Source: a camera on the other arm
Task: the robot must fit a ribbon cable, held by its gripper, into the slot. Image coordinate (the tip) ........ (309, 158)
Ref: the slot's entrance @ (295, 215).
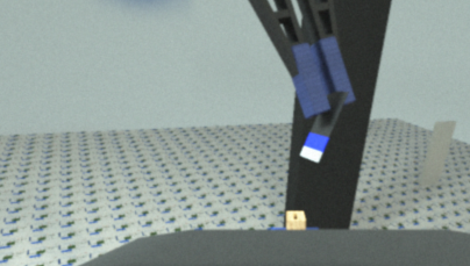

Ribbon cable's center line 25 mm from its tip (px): (334, 99)
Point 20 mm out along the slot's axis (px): (295, 167)
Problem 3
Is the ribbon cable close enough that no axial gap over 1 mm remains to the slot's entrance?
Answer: No
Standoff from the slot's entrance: 23.6 mm
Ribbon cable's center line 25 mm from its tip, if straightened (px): (309, 94)
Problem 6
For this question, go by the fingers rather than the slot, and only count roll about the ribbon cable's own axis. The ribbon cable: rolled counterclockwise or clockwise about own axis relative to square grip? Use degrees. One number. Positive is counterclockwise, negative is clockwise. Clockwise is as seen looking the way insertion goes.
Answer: -13
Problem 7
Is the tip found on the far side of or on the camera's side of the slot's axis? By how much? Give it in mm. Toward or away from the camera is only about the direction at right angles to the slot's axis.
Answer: Unclear from this view: somewhere between 5.0 mm to the camera's side and 7.0 mm to the far side. A closer look or another angle would help.
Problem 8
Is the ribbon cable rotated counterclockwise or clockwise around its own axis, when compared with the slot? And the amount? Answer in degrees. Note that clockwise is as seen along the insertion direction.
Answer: Counterclockwise, 27°
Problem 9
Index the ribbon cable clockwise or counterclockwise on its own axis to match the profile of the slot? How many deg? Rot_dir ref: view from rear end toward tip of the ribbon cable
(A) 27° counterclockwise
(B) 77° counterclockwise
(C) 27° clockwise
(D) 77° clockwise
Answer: C
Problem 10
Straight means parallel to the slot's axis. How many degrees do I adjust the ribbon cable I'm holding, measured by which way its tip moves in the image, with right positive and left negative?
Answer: 23°
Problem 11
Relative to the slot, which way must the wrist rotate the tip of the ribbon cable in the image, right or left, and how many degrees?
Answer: Right, 23 degrees
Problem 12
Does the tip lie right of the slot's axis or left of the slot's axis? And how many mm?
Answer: Right, 5.4 mm
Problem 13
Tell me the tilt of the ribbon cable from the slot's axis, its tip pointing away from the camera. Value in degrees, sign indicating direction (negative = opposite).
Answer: -2
